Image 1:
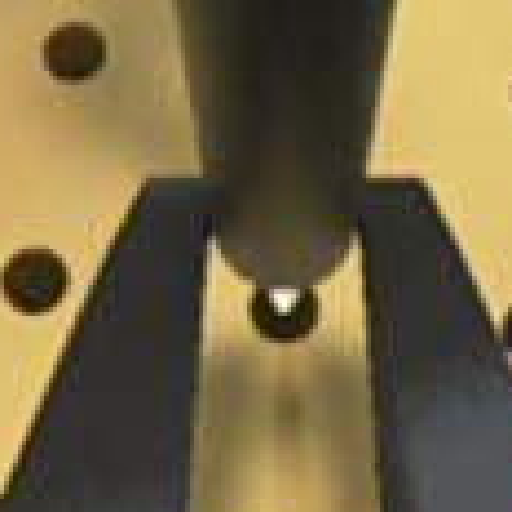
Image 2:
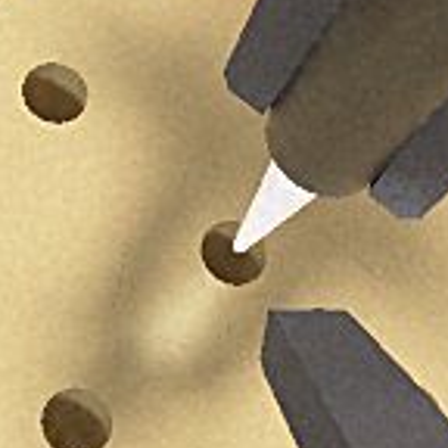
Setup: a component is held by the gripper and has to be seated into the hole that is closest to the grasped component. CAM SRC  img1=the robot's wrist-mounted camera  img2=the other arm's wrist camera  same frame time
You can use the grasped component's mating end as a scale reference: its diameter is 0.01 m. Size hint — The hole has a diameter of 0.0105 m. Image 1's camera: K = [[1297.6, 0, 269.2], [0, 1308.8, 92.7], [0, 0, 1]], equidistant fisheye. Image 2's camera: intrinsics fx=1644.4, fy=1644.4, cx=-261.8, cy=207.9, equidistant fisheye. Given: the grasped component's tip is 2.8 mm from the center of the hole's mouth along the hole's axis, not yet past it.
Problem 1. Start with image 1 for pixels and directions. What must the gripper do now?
It's lined up and straight, so slide it straight in.
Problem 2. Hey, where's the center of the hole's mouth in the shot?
(284, 308)
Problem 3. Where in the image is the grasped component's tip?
(284, 304)
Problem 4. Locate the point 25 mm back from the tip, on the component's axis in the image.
(284, 256)
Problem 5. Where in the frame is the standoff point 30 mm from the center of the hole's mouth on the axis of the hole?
(284, 250)
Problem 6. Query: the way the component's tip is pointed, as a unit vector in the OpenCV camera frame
[0.01, 0.39, 0.92]
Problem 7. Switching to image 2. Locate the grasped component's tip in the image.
(239, 245)
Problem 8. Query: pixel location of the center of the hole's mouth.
(233, 252)
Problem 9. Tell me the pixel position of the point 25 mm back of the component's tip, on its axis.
(291, 181)
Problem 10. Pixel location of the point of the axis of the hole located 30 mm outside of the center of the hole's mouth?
(295, 176)
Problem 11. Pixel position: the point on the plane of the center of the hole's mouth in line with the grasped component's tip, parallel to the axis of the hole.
(234, 252)
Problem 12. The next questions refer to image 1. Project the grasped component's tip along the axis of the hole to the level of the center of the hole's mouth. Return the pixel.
(284, 309)
